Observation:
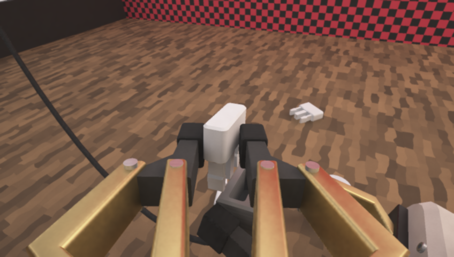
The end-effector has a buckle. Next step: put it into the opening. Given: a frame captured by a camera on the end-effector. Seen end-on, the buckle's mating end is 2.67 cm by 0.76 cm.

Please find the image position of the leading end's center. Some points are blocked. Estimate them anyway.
[224, 175]
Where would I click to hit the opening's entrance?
[245, 182]
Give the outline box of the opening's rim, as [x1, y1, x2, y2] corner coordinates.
[227, 166, 260, 202]
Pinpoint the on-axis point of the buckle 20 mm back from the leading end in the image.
[225, 140]
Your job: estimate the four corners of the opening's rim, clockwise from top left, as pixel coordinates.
[245, 166], [260, 170], [244, 202], [227, 197]
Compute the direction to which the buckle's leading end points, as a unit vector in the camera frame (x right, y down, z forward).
[-0.04, 0.90, 0.43]
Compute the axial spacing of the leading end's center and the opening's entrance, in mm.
5.5 mm
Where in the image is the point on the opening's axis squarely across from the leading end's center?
[245, 173]
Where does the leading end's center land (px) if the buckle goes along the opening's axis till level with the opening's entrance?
[224, 184]
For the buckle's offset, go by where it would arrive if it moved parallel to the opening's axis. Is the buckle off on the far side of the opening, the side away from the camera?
No
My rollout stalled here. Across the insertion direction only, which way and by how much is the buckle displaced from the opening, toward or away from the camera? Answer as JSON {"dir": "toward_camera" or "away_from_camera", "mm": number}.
{"dir": "toward_camera", "mm": 2.5}
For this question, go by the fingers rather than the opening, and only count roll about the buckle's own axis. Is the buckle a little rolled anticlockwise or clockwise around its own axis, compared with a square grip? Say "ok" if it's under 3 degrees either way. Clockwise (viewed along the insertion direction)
Clockwise
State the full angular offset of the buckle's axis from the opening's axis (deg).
1.5 degrees
